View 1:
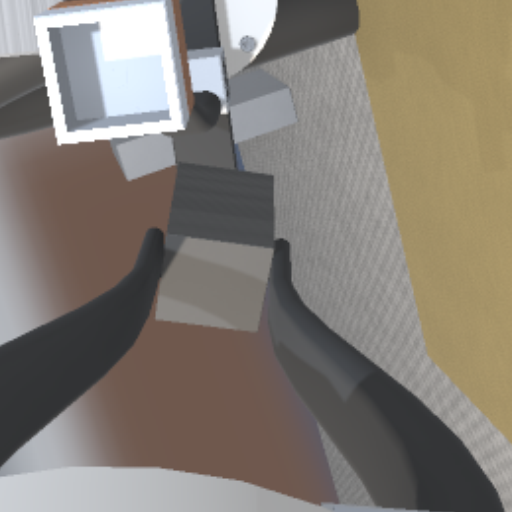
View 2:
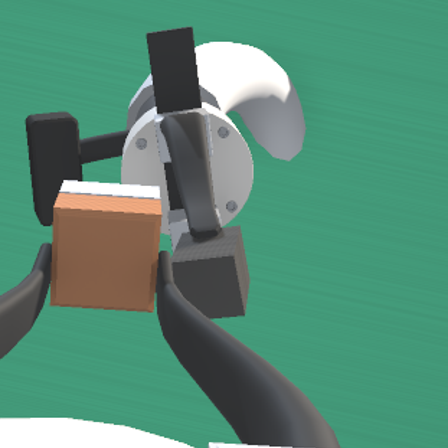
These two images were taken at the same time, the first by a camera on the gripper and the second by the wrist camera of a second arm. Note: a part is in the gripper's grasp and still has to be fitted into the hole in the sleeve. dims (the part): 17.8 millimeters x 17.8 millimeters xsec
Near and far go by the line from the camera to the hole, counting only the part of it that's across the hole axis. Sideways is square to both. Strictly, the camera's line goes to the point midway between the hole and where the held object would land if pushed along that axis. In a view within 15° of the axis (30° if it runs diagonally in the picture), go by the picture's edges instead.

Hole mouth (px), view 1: [110, 74]
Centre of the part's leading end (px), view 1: [219, 208]
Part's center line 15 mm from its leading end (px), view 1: [216, 253]
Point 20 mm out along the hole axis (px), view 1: [89, 99]
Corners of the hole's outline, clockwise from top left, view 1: [47, 28], [154, 14], [171, 120], [66, 132]
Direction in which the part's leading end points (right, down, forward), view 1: [0.00, -0.48, 0.88]
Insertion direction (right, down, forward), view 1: [0.01, -0.28, 0.96]
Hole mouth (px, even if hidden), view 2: [108, 227]
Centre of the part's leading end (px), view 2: [206, 289]
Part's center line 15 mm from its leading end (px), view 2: [212, 267]
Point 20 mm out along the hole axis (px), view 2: [112, 204]
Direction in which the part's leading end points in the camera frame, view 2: [-0.22, 0.29, -0.93]
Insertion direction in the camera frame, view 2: [-0.01, 0.29, -0.96]
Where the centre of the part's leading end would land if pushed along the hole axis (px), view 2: [207, 293]
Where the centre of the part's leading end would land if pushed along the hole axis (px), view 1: [220, 204]

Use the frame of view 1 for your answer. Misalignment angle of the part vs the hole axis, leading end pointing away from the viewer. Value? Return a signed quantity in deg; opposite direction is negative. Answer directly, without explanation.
-11.1

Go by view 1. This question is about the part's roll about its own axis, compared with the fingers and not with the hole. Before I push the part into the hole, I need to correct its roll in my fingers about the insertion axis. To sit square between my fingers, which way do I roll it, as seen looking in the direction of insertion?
Counterclockwise

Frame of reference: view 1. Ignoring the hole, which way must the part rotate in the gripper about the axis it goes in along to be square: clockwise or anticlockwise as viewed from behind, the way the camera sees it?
anticlockwise

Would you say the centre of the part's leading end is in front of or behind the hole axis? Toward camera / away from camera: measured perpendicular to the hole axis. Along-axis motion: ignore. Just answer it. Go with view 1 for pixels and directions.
Behind

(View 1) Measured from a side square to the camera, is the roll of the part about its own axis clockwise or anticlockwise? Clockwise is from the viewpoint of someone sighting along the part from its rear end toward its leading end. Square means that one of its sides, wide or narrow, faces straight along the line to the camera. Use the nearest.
Clockwise

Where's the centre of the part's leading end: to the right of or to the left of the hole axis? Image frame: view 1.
Right

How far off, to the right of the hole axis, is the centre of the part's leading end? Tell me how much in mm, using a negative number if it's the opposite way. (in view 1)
28.3

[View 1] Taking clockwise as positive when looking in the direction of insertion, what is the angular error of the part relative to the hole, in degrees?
16.3°

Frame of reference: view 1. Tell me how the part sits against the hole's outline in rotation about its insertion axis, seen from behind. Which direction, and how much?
Clockwise, 16.3 degrees

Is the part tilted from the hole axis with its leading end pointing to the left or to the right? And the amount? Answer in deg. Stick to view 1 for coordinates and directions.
5.1 degrees left

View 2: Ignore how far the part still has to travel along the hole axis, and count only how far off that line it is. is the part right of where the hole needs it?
yes

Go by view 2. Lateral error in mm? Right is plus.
24.8 mm
